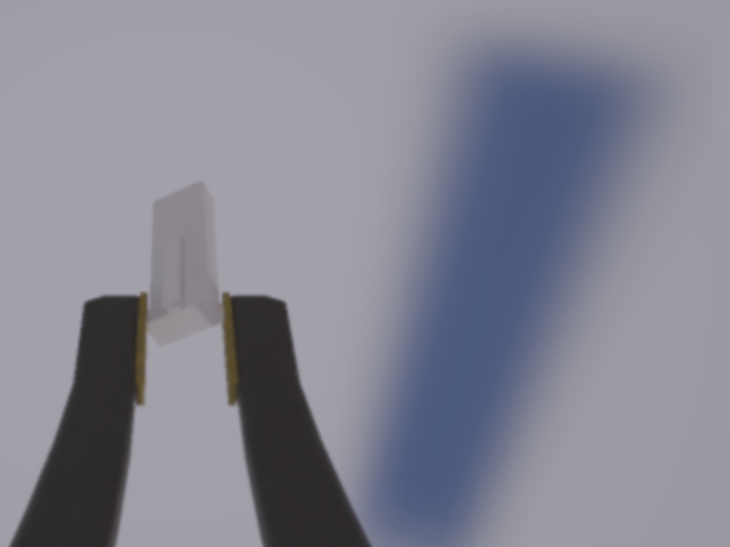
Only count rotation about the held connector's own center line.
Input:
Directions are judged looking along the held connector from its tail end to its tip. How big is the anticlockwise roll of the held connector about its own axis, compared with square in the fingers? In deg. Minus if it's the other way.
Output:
+29

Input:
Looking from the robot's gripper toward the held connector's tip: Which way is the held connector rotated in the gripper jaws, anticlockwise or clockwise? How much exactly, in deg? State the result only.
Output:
Anticlockwise, 29°
